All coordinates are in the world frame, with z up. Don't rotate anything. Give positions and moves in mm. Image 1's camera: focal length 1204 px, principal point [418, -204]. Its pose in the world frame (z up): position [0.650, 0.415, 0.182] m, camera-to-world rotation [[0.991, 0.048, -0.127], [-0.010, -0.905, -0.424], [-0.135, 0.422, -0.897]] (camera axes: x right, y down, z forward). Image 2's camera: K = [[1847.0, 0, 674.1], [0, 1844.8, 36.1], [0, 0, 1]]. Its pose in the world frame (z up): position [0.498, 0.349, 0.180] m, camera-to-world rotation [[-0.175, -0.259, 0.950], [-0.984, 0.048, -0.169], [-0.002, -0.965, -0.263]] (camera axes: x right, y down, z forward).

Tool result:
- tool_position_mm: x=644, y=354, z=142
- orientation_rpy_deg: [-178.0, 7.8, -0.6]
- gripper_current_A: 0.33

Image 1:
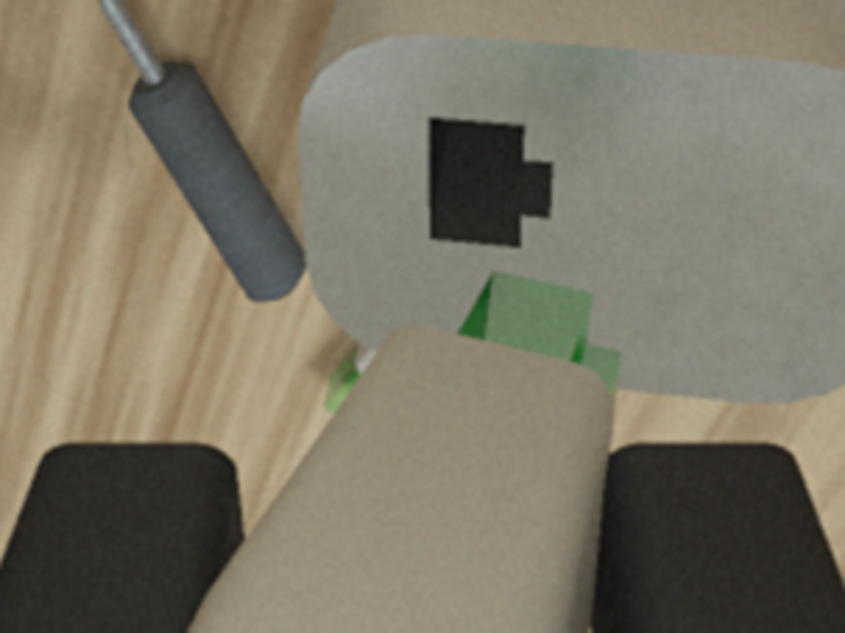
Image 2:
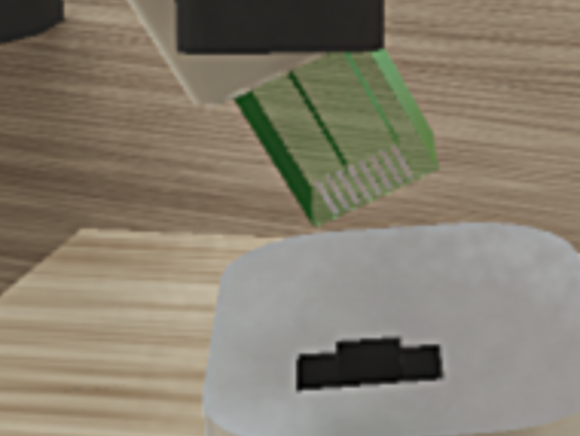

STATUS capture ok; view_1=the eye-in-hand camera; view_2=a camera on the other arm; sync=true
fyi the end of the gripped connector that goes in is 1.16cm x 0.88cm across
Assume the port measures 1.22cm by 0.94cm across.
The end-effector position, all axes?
x=644, y=354, z=142
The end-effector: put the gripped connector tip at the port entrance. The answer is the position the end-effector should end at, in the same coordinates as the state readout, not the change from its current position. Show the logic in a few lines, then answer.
Now at x=644, y=354, z=142
Move by x=-5, y=1, z=-15
x: 644 - 5 = 639
y: 354 + 1 = 355
z: 142 - 15 = 127
Answer: x=639, y=355, z=127
